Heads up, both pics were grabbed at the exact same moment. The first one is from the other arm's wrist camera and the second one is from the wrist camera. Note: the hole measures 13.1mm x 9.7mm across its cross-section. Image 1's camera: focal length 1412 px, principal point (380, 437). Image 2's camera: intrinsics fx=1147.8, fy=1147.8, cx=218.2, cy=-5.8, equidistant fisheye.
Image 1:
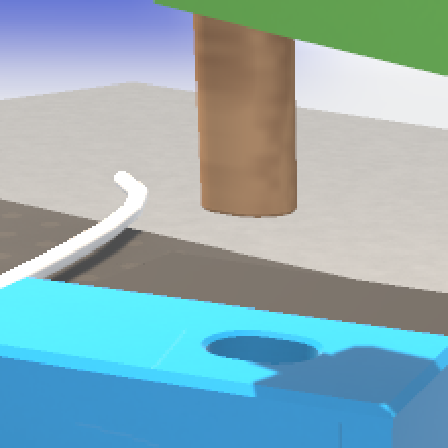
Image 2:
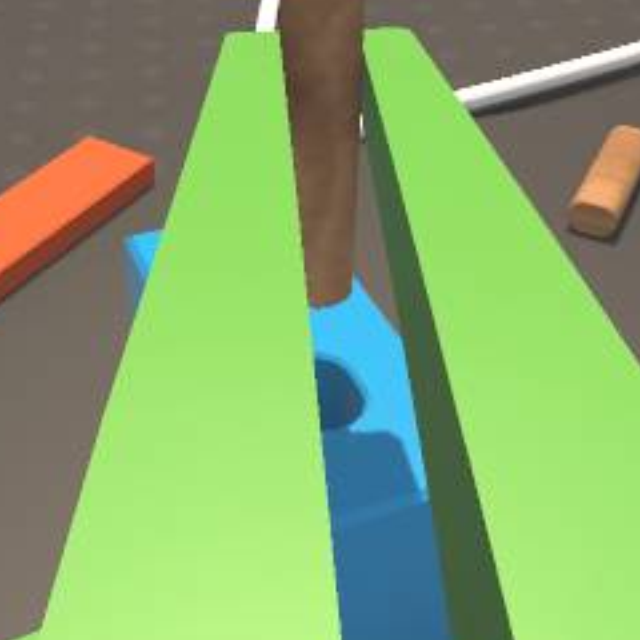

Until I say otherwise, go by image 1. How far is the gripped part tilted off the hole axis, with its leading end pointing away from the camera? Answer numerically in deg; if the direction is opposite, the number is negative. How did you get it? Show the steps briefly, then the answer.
Leading end at (249, 209)
10 mm back along its center line: (246, 116)
If it were straight, that would be at (248, 116)
The difference has a component of 0.7 px further from the camera
At about 1.55 px/mm, that's 0.7 / 1.55 = 0.5 mm
Its rear end leans asin(0.5 / 10) = 3° that way, so its leading end points nearer to the camera
So: -3
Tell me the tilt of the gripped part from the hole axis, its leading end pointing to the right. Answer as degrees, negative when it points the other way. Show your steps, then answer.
Leading end at (249, 209)
10 mm back along its center line: (246, 116)
If it were straight, that would be at (248, 116)
The difference has a component of 2.6 px to the left
At about 9.39 px/mm, that's 2.6 / 9.39 = 0.3 mm
Its rear end leans asin(0.3 / 10) = 2° that way, so its leading end points to the right
So: 2
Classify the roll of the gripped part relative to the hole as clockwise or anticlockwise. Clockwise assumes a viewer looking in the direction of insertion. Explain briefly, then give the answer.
Across its leading end, its midline runs from (212, 203) to (287, 215)
Matched to the hole, that would run from (202, 206) to (296, 212)
So it's rolled about 19° clockwise
So: Clockwise
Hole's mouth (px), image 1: (262, 346)
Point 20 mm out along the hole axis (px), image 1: (262, 170)
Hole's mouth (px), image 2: (318, 390)
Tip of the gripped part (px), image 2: (314, 280)
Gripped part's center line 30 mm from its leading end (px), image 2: (321, 32)
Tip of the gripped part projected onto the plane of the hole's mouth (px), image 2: (312, 382)
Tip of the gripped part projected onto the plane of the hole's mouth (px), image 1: (249, 344)
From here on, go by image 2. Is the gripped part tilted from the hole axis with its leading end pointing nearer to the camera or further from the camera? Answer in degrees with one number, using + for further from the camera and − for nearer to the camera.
-3
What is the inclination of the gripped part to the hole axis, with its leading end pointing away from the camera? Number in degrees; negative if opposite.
-3
